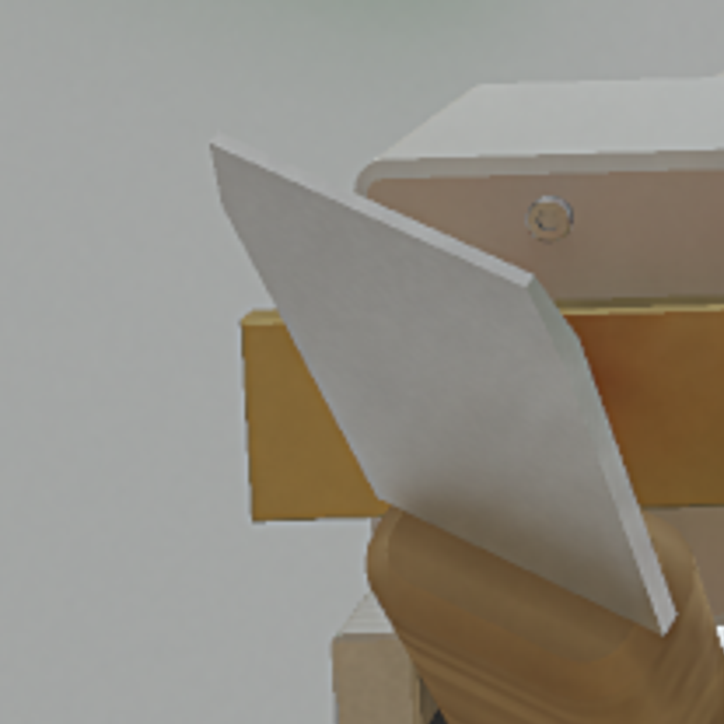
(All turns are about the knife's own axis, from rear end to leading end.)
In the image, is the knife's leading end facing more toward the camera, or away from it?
Toward
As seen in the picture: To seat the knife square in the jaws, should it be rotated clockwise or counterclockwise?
Counterclockwise
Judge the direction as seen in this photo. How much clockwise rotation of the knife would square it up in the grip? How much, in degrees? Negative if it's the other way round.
-28
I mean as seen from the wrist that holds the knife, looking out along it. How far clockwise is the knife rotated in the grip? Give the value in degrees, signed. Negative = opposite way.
-28
